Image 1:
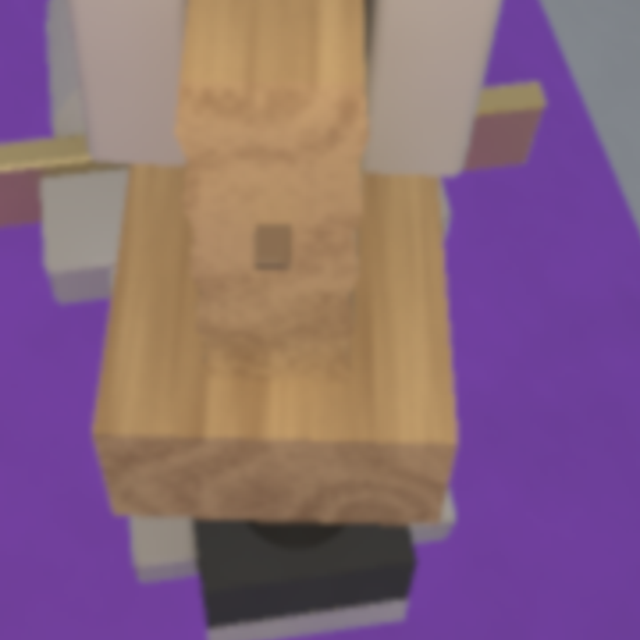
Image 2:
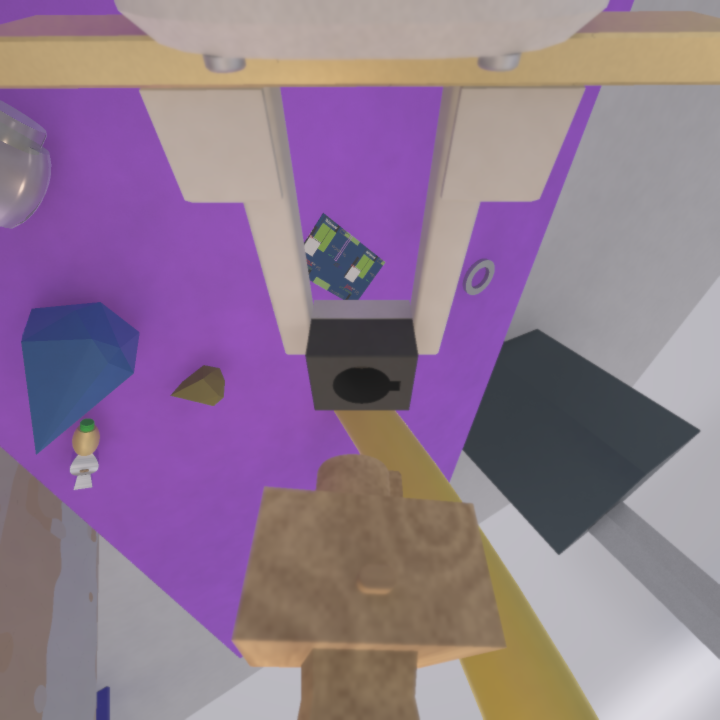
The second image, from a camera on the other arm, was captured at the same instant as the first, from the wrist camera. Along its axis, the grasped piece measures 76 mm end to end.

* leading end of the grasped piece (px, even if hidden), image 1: (281, 407)
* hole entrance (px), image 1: (296, 491)
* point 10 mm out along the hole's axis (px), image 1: (296, 462)
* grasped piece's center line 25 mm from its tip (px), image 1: (280, 301)
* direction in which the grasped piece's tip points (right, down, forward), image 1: [0.02, 0.65, 0.76]
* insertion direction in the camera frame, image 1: [0.01, 0.63, 0.78]
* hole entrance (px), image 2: (361, 386)
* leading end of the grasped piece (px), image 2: (353, 471)
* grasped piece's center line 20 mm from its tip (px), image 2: (351, 564)
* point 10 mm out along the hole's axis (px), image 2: (361, 413)
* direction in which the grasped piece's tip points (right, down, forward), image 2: [0.00, -0.70, 0.71]
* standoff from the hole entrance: 27.1 mm
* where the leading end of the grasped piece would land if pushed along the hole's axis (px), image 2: (354, 385)
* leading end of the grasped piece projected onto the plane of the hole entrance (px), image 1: (281, 491)
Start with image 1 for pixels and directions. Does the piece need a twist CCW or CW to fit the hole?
It needs a 10.2° twist CCW.
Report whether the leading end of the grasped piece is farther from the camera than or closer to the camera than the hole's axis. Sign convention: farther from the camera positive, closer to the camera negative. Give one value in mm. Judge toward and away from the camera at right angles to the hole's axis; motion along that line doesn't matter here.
-0.1
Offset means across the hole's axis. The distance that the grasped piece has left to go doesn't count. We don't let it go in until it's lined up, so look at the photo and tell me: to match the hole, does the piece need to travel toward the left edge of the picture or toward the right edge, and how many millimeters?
Toward the right edge, 2.1 mm
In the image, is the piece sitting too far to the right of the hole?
No
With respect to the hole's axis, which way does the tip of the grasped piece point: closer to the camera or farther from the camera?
closer
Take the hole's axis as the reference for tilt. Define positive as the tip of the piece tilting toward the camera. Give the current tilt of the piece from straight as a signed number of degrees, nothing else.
1.5
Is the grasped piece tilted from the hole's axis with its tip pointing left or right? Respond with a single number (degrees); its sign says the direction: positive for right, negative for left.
0.3
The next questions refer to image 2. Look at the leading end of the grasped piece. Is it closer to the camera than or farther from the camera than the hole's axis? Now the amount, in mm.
0.2 mm closer
